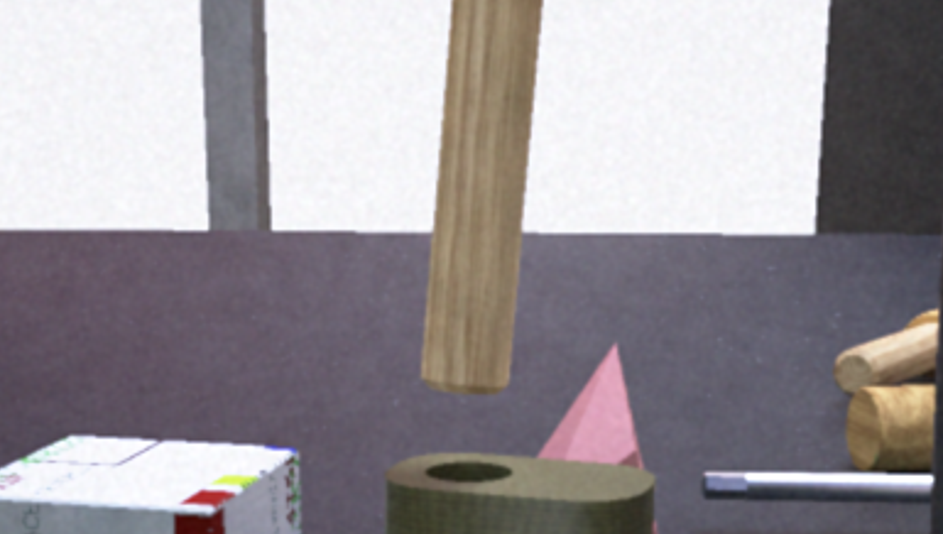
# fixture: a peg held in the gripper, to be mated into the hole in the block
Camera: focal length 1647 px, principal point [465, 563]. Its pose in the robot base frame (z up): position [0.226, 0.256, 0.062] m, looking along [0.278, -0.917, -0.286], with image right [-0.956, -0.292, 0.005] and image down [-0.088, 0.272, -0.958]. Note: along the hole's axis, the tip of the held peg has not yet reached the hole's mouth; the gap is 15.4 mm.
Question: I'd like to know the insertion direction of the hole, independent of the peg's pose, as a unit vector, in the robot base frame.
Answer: [0.00, 0.00, -1.00]

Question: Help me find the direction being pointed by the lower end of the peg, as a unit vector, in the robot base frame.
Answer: [0.06, 0.10, -0.99]

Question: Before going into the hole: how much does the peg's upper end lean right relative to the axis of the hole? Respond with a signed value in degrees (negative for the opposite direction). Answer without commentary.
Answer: 4.7

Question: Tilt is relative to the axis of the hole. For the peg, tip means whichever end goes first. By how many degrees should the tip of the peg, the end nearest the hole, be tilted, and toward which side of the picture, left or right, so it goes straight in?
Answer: 4.7° to the right

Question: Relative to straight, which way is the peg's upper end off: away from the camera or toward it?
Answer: Its upper end is off away from the camera.
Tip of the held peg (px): [463, 390]
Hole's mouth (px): [468, 471]
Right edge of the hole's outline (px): [512, 472]
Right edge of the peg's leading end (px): [497, 392]
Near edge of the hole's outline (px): [468, 482]
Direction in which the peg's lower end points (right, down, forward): [-0.09, 0.97, 0.21]
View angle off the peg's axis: 83.8°
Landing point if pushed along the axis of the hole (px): [463, 471]
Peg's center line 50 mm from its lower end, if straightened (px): [465, 107]
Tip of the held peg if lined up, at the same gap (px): [469, 390]
